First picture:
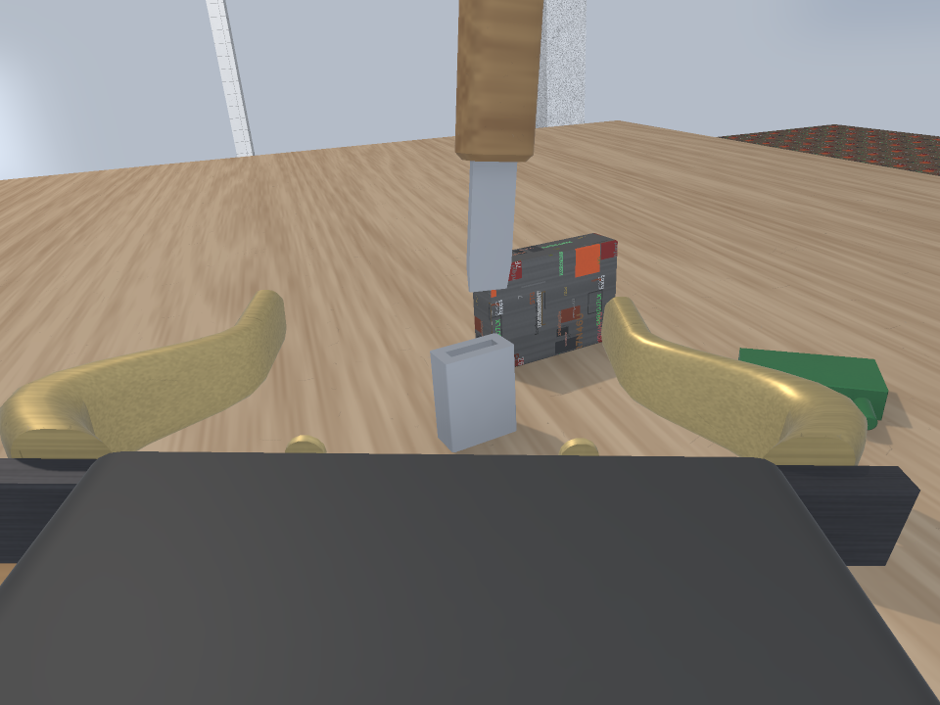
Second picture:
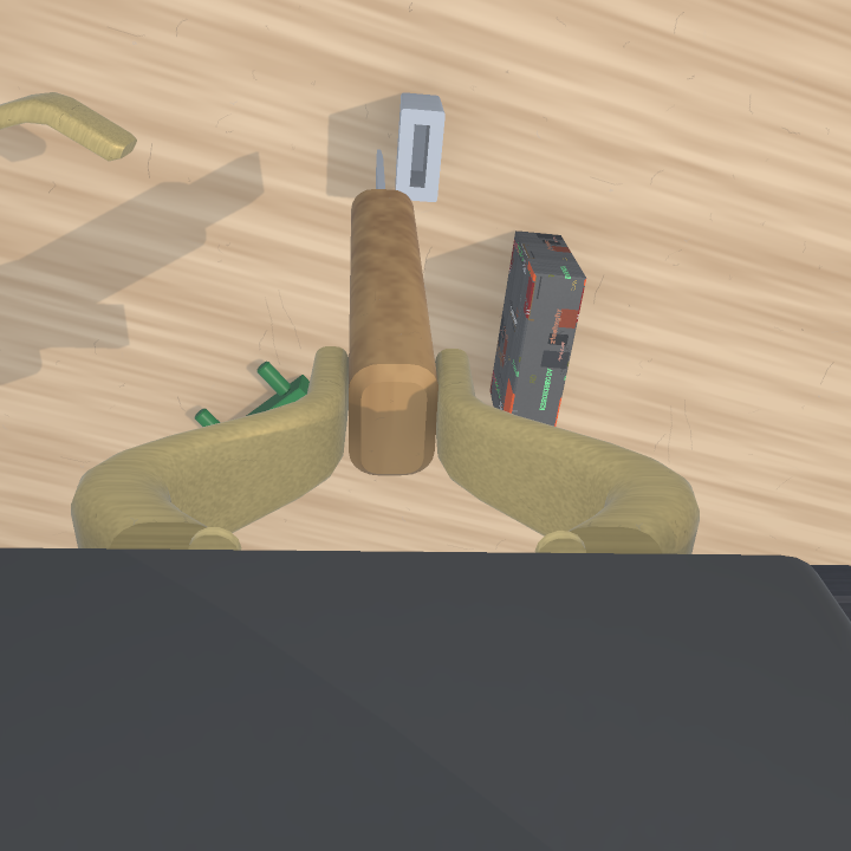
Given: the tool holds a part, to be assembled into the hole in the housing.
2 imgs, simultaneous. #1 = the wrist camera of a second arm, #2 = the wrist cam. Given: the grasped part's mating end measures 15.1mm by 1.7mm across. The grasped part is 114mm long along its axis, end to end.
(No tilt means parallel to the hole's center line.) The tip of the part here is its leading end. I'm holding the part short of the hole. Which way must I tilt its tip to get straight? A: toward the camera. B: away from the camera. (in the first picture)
B
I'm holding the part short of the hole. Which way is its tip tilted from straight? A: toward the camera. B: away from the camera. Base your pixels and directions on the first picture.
A
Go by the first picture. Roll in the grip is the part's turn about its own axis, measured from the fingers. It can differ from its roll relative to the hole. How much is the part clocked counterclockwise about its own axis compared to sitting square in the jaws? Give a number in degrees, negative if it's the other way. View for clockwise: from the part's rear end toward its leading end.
-1
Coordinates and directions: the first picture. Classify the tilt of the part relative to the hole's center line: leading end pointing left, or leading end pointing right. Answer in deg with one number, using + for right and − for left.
-5
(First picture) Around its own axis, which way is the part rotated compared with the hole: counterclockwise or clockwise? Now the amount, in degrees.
counterclockwise, 3°
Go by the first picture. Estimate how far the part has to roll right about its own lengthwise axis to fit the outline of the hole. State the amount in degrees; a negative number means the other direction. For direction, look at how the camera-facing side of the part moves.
-3
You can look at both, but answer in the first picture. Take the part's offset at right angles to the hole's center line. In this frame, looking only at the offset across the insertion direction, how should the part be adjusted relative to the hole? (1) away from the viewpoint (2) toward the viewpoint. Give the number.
1
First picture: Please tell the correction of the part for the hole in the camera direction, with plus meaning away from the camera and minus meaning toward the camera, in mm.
+9.9 mm
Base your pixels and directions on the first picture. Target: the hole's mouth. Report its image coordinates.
(472, 348)
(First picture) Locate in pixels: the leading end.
(488, 290)
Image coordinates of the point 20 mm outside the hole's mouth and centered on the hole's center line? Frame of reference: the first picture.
(468, 292)
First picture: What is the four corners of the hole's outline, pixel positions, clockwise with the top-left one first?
(445, 352), (491, 339), (498, 343), (451, 357)
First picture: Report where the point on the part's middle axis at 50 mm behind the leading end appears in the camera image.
(496, 117)
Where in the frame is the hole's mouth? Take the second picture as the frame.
(419, 156)
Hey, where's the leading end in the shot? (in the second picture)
(378, 174)
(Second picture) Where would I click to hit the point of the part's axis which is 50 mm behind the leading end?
(383, 254)
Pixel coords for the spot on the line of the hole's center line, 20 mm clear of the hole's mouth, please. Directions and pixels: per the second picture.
(421, 171)
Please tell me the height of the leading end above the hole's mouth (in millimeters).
23.9 mm
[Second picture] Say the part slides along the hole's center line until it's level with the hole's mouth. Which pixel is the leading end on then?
(380, 156)
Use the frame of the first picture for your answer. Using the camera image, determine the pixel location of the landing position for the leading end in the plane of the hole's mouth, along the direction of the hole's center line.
(491, 359)
